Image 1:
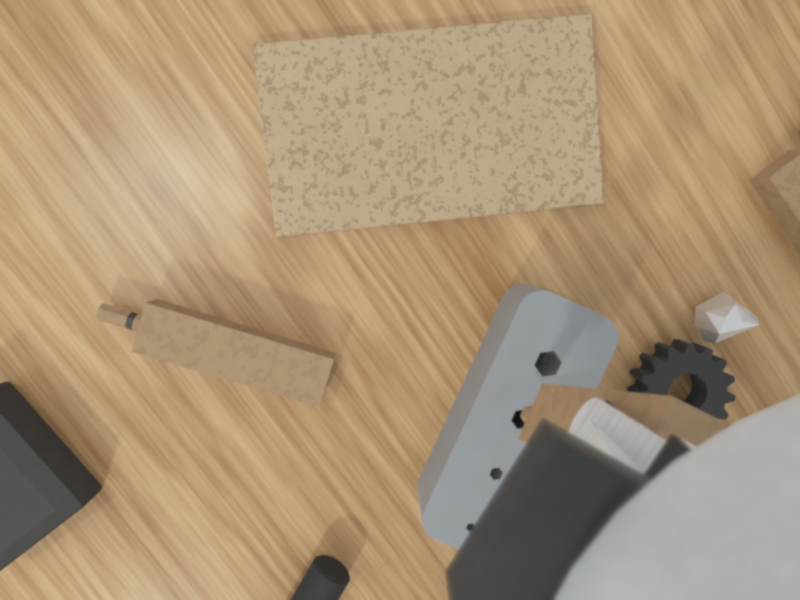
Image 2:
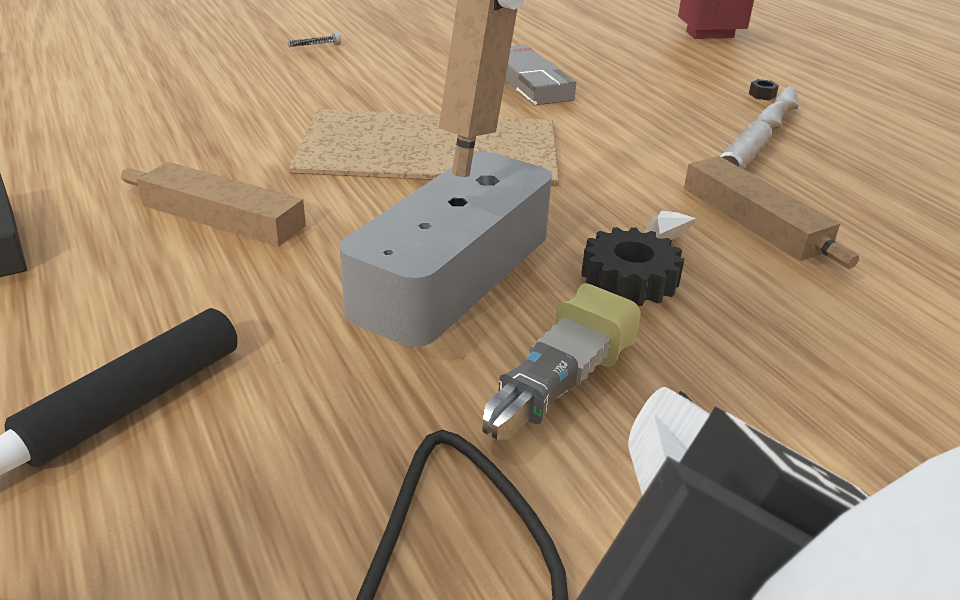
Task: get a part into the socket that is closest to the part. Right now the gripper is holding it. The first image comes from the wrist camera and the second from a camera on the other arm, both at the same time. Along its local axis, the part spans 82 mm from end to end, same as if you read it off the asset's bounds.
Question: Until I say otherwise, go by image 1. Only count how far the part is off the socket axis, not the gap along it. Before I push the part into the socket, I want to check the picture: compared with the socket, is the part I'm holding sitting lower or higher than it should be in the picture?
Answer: higher
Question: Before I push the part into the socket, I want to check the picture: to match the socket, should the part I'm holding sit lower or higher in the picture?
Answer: lower
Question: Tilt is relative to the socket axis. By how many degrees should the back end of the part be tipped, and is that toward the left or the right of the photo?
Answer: 5.9°, toward the left.
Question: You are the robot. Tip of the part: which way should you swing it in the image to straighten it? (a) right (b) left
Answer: a
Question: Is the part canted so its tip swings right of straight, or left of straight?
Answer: Left
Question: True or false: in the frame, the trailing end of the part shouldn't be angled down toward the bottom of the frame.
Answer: False
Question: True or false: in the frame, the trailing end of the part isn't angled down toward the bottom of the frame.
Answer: True
